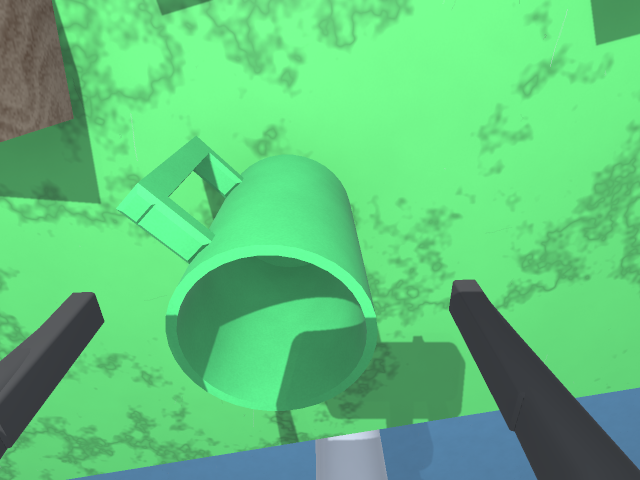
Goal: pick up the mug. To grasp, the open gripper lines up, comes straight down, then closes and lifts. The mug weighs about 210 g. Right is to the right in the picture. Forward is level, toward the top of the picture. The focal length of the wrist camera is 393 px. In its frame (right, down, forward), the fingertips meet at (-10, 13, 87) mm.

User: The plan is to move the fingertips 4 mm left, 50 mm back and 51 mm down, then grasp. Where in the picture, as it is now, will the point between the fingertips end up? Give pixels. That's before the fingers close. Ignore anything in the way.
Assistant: (283, 329)

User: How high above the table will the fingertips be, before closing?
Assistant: 78 mm

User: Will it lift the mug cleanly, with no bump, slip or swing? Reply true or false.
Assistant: true

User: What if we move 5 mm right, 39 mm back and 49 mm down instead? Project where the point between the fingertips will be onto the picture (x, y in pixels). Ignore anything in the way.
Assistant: (304, 309)

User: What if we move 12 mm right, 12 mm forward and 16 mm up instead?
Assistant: (336, 297)

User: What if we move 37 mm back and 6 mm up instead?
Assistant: (281, 435)

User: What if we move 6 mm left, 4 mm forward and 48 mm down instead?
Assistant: (268, 202)
